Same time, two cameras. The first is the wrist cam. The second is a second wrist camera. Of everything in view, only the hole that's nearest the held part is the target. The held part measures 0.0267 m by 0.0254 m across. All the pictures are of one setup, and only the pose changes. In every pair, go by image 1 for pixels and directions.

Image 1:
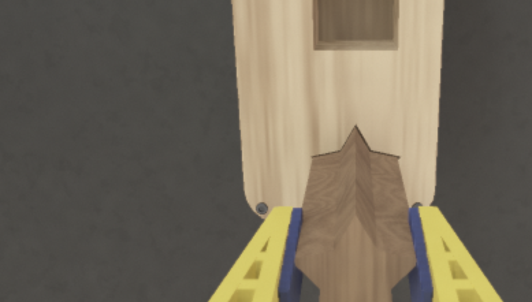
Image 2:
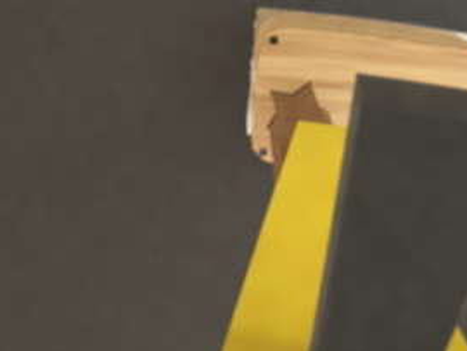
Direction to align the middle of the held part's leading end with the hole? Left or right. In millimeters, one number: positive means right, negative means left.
0.2
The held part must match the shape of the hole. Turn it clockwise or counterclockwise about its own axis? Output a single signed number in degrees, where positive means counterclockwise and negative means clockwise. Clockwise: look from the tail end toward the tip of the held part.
0
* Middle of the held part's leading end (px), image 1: (355,170)
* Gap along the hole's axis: 1.4 mm

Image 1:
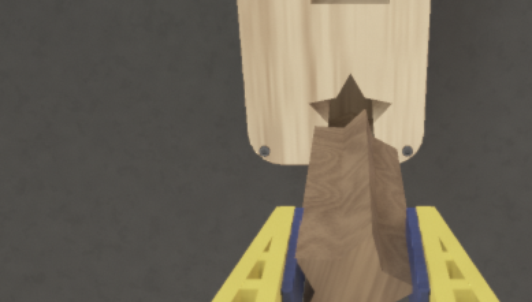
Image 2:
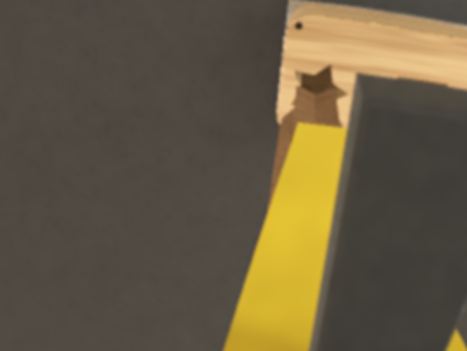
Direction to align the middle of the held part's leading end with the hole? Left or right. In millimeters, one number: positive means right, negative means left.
-0.7
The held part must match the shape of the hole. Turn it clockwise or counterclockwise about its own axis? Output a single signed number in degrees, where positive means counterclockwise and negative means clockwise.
17
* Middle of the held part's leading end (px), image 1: (352,150)
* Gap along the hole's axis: 27.1 mm

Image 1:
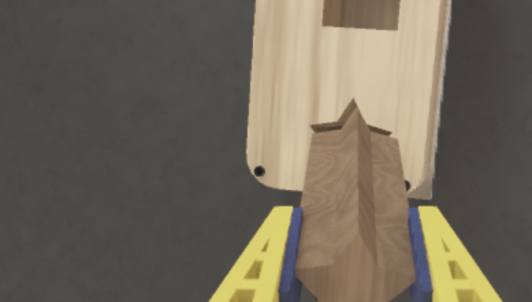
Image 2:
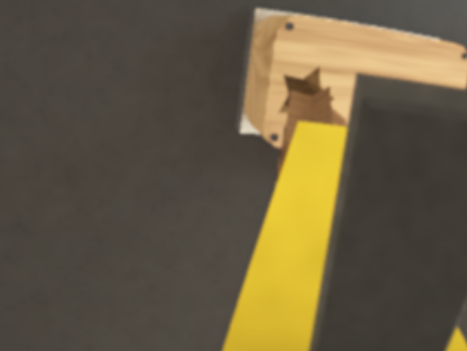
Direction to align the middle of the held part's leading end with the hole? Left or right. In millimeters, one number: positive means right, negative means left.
-4.5
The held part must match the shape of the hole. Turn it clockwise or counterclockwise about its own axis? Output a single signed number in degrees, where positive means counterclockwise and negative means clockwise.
0
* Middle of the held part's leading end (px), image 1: (354,149)
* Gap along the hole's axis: 16.3 mm

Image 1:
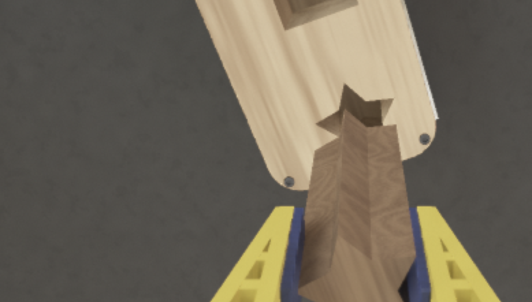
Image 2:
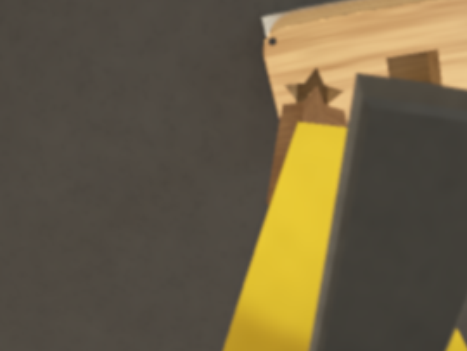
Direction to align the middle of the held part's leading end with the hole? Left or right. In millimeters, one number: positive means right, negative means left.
-0.2
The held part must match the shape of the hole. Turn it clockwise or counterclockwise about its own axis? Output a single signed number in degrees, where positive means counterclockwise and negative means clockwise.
0
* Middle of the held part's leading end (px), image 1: (359,150)
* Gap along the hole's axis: 25.2 mm

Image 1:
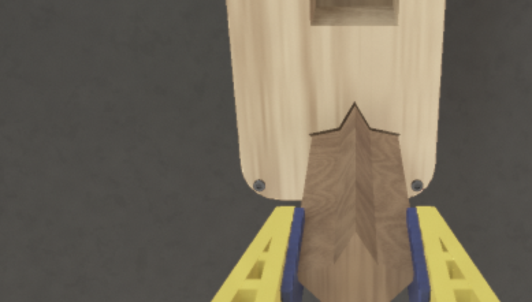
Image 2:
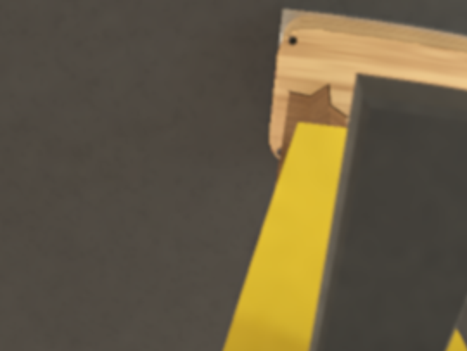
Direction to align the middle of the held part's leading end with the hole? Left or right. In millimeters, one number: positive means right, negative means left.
-0.2
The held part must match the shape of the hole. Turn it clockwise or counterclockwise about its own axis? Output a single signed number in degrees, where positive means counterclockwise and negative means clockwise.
0
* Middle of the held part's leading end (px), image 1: (355,149)
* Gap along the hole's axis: 0.4 mm
